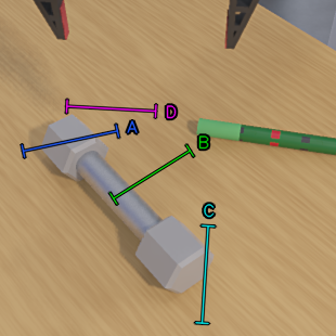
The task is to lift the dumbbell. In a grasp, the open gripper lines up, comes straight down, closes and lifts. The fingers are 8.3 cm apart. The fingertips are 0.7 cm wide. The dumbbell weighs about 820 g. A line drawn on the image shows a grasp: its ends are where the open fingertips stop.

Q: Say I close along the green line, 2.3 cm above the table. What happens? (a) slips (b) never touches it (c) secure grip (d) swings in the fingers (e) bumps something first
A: e
